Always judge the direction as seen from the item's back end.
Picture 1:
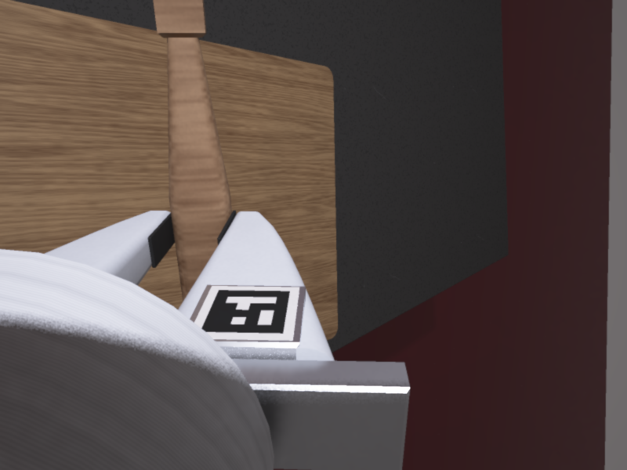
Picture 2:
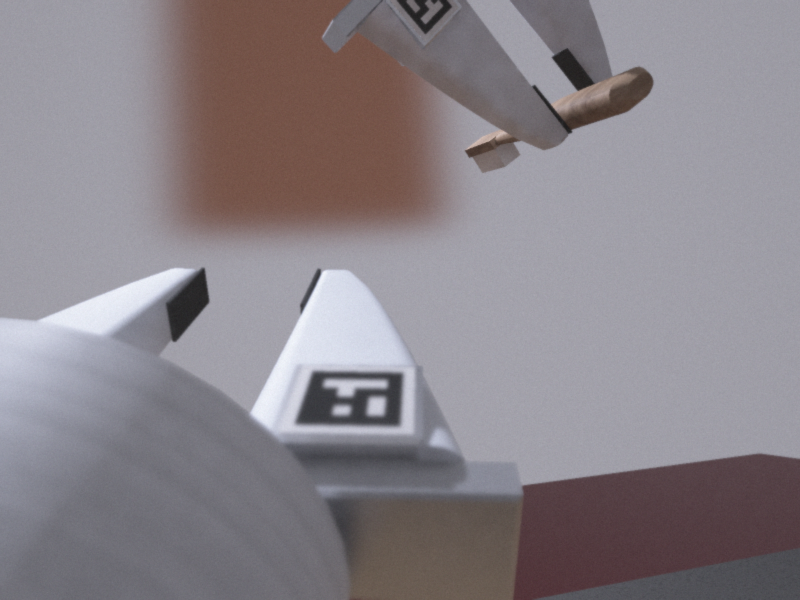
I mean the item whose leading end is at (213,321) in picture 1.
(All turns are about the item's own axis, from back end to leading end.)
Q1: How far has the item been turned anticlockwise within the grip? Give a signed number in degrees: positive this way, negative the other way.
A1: 10

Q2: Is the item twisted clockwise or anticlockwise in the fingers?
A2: anticlockwise

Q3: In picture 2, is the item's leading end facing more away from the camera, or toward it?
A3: toward
